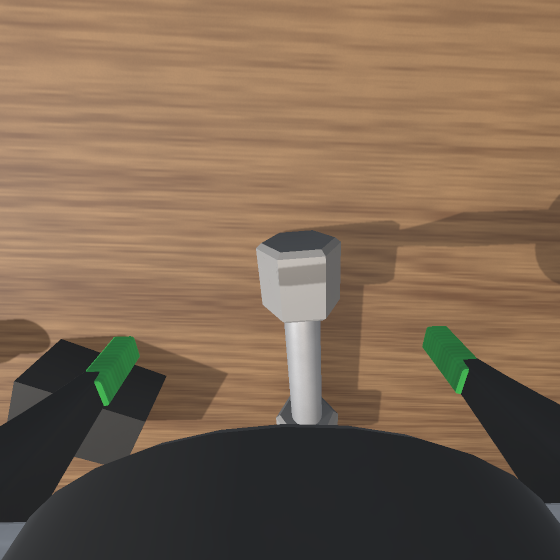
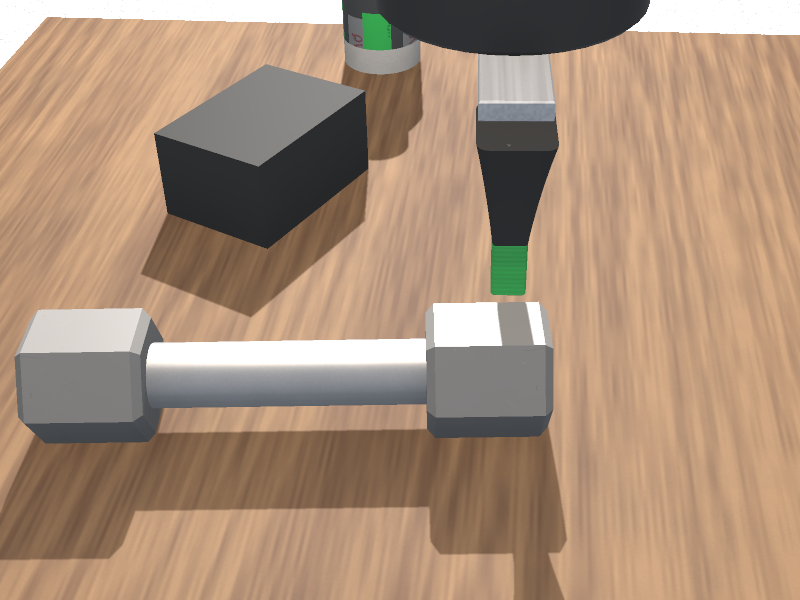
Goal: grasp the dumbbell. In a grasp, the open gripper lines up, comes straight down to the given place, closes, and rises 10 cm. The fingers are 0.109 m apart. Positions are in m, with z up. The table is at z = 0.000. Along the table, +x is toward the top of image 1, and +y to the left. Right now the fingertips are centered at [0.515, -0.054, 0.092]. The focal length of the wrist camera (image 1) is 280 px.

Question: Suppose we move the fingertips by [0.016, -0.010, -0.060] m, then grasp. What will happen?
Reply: It slips out of the fingers as they lift.

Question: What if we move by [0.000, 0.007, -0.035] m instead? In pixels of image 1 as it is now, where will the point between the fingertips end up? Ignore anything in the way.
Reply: [264, 297]

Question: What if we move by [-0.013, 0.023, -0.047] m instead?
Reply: [238, 307]
